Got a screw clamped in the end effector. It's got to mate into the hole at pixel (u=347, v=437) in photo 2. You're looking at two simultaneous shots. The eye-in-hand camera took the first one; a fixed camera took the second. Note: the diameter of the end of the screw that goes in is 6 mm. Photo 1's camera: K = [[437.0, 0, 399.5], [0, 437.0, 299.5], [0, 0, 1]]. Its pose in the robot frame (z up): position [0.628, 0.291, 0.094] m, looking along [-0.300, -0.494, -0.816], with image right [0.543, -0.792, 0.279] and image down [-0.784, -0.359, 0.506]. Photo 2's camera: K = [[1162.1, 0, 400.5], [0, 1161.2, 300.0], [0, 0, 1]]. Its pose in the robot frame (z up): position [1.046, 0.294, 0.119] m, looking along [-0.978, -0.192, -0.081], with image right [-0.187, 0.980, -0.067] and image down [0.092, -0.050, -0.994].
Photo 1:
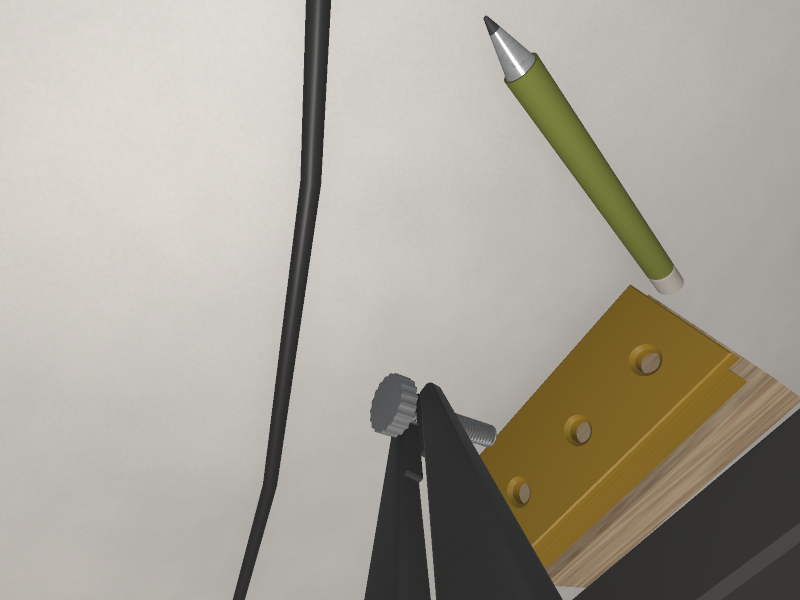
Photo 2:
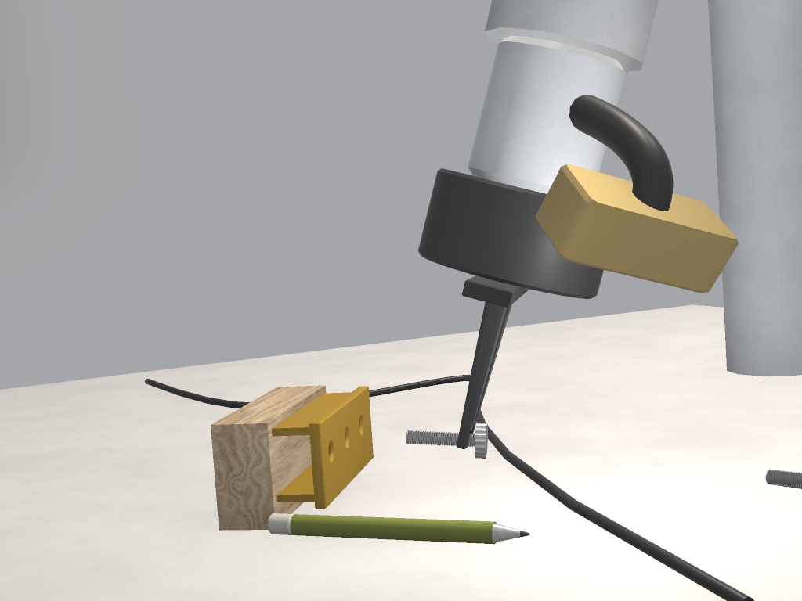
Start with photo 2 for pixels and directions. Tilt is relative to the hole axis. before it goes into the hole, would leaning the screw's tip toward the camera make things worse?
yes

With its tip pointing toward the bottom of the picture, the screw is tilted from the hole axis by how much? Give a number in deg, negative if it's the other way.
-4

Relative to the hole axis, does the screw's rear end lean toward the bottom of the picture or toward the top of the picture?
Down

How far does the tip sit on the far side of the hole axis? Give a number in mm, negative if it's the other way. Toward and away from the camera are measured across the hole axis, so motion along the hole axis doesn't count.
13

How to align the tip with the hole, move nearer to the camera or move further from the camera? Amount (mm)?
Nearer, 13 mm
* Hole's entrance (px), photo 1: [577, 430]
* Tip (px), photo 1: [489, 436]
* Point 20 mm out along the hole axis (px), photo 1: [531, 413]
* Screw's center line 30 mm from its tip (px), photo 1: [396, 405]
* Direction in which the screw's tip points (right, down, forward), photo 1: [0.83, 0.37, 0.41]
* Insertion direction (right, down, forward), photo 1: [0.79, 0.36, 0.49]
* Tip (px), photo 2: [407, 437]
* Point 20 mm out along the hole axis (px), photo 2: [395, 435]
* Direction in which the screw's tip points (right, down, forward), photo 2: [-0.99, -0.03, 0.15]
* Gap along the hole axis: 23 mm
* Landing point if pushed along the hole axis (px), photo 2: [354, 438]
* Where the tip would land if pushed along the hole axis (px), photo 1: [542, 451]

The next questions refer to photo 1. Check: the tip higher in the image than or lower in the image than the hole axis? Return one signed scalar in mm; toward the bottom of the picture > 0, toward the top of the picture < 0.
9

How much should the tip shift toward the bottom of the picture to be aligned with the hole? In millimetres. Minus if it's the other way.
-9
